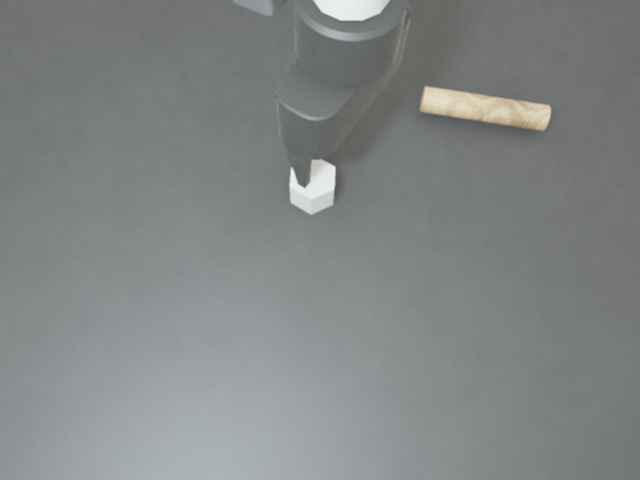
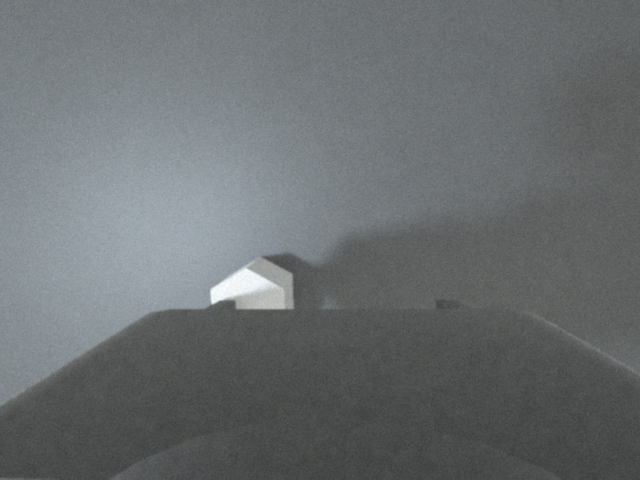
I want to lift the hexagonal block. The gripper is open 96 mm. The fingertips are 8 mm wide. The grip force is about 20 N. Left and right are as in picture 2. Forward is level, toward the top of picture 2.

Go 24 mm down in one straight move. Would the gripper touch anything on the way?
Yes
